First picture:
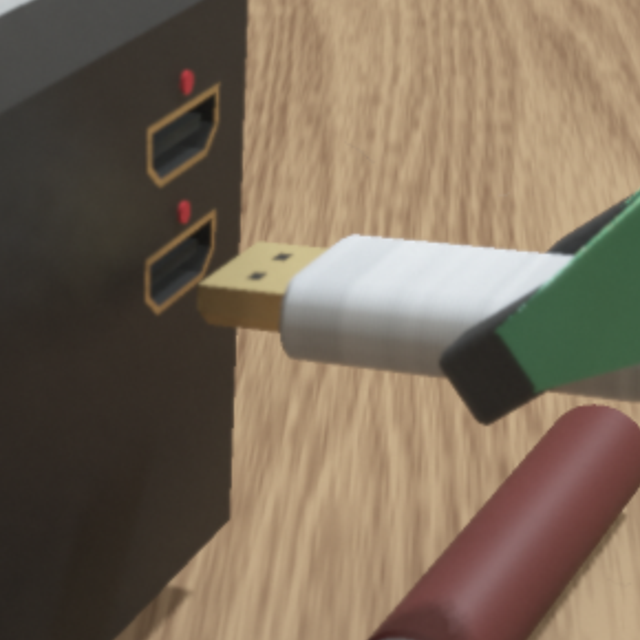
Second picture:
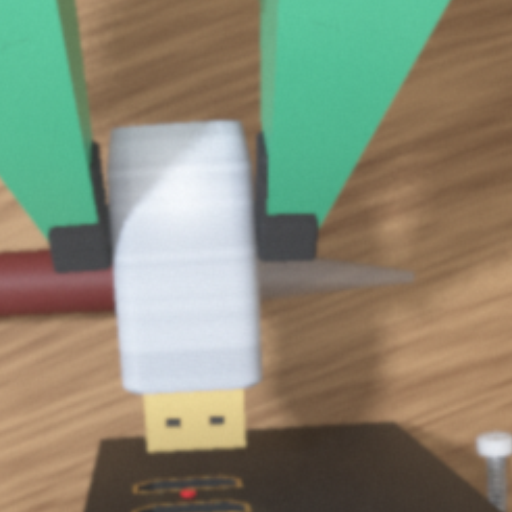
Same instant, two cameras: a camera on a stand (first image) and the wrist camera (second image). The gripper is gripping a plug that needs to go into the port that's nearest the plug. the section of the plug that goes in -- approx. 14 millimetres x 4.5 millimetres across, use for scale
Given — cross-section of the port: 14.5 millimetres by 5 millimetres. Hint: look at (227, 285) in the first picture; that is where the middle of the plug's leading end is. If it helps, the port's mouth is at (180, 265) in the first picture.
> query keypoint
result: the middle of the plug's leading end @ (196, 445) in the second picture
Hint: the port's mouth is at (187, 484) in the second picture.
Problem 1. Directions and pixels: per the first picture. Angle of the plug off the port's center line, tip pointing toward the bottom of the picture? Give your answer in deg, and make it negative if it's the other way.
3
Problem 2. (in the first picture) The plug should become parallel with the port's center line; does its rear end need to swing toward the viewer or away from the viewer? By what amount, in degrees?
1° away
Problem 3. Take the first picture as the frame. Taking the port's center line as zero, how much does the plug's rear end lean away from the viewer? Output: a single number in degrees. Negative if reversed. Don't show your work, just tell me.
-1
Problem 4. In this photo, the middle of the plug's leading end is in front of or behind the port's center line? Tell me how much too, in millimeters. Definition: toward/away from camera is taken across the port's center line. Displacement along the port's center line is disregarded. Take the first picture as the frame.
1.4 mm in front
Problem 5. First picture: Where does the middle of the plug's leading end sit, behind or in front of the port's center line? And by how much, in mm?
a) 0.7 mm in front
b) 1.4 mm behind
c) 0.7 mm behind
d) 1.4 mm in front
d
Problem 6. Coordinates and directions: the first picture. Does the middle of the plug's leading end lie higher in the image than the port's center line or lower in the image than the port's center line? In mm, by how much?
1.1 mm lower
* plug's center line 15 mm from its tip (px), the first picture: (380, 302)
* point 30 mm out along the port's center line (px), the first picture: (487, 317)
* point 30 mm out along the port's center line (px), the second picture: (173, 278)
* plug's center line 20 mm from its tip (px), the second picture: (188, 309)
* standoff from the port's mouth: 5.6 mm
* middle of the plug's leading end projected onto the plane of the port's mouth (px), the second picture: (198, 482)
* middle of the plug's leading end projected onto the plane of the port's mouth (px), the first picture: (173, 275)
